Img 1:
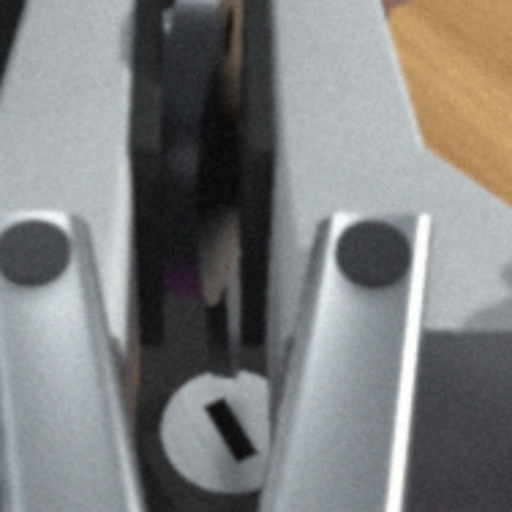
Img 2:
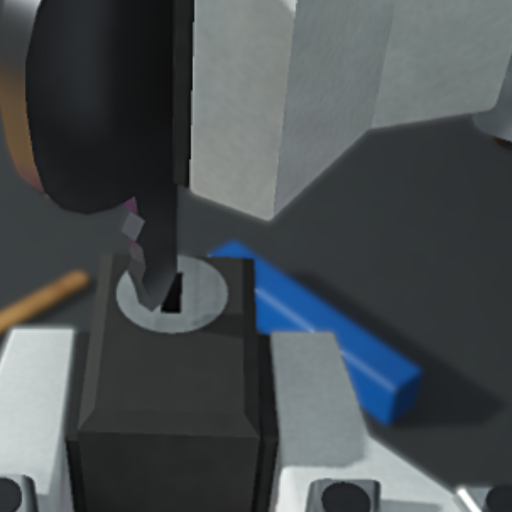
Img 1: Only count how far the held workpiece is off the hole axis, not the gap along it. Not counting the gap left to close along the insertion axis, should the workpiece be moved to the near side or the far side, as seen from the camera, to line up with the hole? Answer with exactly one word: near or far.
near

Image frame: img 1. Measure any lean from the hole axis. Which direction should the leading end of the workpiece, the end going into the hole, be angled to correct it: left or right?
left

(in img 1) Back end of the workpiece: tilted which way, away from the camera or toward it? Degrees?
Away from the camera, 5°

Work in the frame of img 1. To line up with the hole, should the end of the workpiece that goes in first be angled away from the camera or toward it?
away

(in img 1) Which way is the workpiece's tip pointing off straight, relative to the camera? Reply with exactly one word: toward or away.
toward

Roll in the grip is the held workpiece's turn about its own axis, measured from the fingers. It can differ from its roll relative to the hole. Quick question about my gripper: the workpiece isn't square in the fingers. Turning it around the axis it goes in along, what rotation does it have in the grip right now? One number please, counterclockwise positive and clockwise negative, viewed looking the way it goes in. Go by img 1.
-11°

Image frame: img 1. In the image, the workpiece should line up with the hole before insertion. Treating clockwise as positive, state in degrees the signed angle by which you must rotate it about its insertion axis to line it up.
-39°

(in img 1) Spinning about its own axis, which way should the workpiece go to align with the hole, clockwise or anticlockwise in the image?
It should go anticlockwise.
